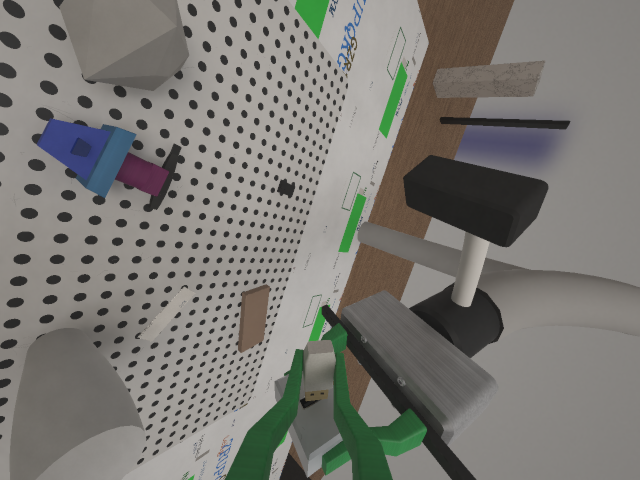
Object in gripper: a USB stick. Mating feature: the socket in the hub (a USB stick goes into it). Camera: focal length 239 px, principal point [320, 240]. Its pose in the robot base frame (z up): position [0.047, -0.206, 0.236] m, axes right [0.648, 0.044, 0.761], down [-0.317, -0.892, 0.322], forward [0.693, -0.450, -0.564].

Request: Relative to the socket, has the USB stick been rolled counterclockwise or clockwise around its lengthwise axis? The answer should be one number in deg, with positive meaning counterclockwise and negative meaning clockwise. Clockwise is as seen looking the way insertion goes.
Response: -23

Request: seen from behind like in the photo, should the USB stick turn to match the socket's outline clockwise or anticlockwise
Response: anticlockwise

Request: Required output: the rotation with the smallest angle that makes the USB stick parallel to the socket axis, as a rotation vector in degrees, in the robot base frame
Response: [0, 0, 0]

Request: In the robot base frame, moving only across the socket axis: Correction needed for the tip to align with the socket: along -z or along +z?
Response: -z

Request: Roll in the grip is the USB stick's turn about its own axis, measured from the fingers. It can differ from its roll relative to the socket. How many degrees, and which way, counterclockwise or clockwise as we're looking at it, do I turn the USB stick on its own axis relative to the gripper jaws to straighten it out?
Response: 11 degrees clockwise

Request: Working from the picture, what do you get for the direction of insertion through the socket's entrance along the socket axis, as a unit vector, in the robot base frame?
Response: [0.00, -1.00, -0.02]

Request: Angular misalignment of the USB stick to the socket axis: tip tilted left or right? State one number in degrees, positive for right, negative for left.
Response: 0

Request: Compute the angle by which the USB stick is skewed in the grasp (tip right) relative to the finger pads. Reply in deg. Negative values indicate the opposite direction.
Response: 0

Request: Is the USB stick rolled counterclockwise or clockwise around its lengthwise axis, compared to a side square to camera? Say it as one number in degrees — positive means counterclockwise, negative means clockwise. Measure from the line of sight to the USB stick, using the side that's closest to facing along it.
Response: 12
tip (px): [316, 396]
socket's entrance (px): [311, 398]
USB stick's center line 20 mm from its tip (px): [318, 372]
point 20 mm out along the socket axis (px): [313, 376]
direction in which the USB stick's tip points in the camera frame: [-0.06, 0.89, 0.46]
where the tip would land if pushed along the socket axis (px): [315, 399]
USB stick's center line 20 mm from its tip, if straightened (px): [318, 372]
